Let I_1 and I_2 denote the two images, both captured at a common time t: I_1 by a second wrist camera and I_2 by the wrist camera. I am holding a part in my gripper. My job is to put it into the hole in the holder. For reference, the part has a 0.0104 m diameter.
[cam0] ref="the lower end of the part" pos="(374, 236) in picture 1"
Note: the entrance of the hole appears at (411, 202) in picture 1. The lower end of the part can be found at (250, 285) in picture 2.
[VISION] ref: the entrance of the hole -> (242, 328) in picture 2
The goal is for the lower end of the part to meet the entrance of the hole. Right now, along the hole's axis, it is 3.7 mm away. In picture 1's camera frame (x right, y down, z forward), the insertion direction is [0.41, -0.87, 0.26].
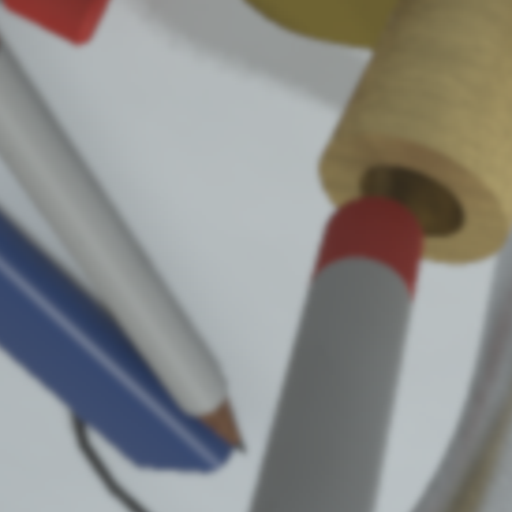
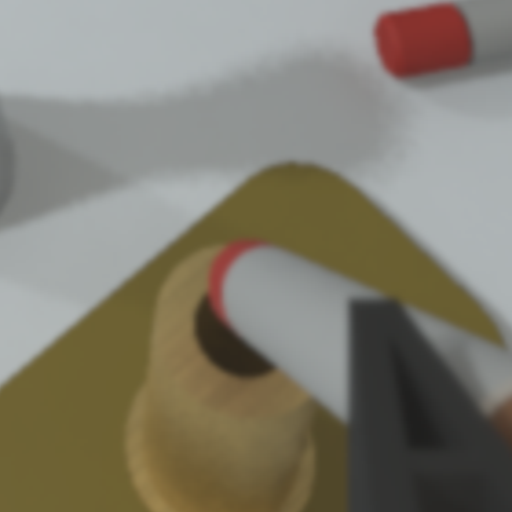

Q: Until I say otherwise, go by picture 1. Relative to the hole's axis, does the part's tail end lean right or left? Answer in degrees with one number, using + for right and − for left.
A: 7
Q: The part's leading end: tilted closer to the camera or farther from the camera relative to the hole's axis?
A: Farther
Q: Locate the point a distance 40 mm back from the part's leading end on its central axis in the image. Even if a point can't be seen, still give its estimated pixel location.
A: (320, 476)
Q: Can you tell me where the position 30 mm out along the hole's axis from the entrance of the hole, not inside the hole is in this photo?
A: (292, 451)
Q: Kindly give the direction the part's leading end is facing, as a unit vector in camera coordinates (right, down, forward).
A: [0.19, -0.68, 0.71]
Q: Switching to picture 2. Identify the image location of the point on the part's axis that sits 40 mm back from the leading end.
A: (319, 328)
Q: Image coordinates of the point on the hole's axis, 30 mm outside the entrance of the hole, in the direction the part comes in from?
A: (267, 199)
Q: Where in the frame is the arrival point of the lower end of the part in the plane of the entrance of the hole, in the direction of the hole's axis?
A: (247, 299)
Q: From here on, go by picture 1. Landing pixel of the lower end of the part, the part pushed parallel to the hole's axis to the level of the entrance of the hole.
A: (387, 208)
